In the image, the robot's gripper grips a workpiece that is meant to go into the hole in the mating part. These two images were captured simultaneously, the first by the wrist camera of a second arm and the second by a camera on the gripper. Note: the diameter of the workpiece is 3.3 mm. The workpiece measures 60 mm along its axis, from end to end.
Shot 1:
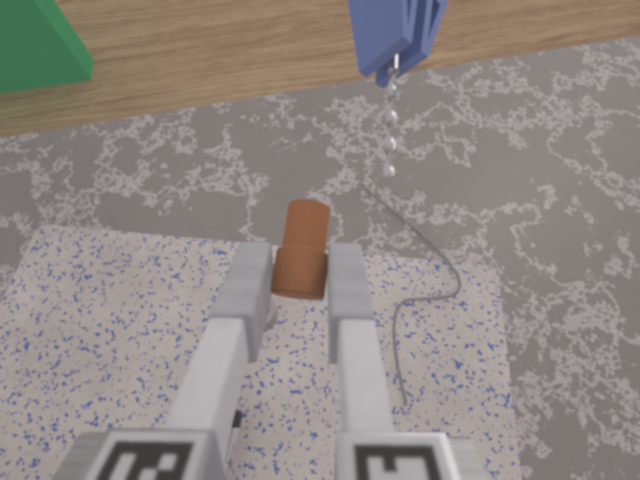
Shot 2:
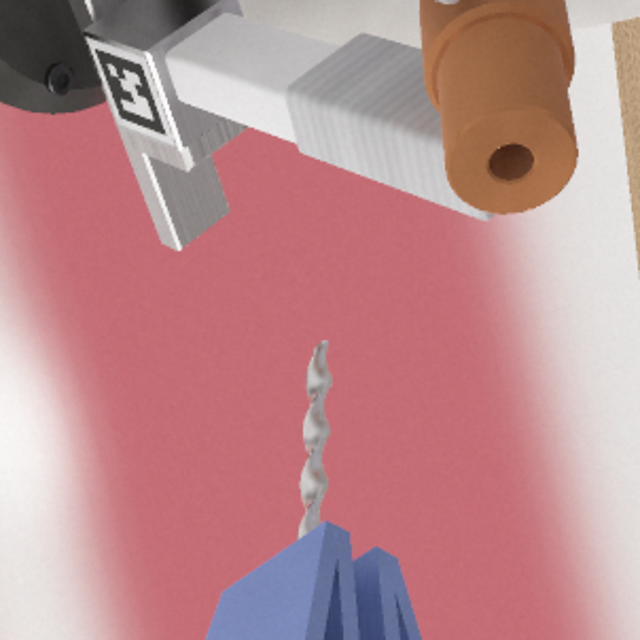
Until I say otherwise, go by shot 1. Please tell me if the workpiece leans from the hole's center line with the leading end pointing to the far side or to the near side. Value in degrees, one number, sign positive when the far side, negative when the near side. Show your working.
Leading end at (388, 177)
30 mm back along its center line: (393, 80)
If it were straight, that would be at (395, 83)
The difference has a component of 2.4 px to the near side
At about 2.54 px/mm, that's 2.4 / 2.54 = 0.9 mm
Its rear end leans asin(0.9 / 30) = 2° that way, so its leading end points to the far side
Answer: 2

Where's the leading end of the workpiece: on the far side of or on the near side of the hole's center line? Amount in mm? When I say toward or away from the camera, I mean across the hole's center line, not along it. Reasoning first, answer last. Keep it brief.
Shot 1: leading end at (388, 177), hole at (309, 206)
Shot 2: leading end at (320, 348), hole at (511, 164)
Let g be the gap along the axis, d the offset away from shot 1's camera, and s the offset to the right in shot 1
s ≈ 22.6 mm
In shot 1 it looks 10.8 mm out along the axis: 0.93 g - 0.36 d + 0.04 s = 10.8
In shot 2 it looks -26.4 mm across the axis (right is positive): 1.0 d - 0.02 s = -26.4
Solving: g = 0.6 mm, d = -25.9 mm
Answer: 25.9 mm to the near side

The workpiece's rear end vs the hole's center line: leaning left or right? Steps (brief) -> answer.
Leading end at (388, 177)
30 mm back along its center line: (393, 80)
If it were straight, that would be at (395, 83)
The difference has a component of 2.9 px left
At about 3.49 px/mm, that's 2.9 / 3.49 = 0.8 mm
Its rear end leans asin(0.8 / 30) = 2° that way, so its leading end points right
Answer: left

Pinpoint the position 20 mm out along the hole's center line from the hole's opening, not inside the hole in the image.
(316, 154)

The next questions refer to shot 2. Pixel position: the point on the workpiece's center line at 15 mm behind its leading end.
(316, 438)

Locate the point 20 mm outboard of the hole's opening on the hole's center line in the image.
(528, 293)

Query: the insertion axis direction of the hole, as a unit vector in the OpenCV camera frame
[-0.01, -0.82, 0.57]

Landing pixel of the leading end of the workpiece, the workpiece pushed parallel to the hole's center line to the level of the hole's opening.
(320, 344)

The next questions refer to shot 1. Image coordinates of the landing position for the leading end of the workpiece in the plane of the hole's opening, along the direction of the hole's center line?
(388, 179)

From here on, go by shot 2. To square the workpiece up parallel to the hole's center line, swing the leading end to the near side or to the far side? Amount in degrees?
1° to the near side

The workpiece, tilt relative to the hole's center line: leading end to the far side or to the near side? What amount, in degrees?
1° to the far side

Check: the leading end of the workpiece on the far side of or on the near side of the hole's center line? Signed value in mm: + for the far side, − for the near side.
25.3

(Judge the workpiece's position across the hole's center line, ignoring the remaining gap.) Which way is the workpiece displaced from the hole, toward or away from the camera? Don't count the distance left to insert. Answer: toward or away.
away
